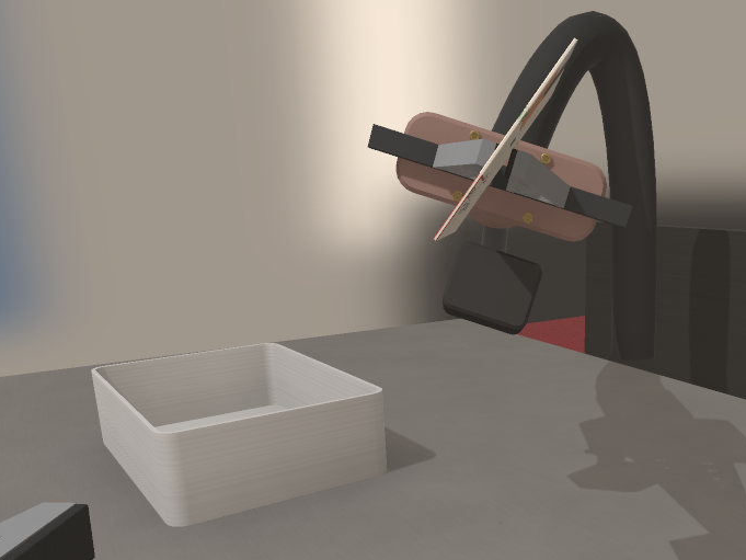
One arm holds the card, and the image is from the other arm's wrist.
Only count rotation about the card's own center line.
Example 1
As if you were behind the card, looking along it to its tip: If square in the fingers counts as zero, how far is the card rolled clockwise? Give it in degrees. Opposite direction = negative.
-20

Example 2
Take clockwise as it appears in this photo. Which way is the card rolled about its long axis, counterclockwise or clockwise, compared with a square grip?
clockwise

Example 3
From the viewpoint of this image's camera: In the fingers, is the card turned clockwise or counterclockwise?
clockwise
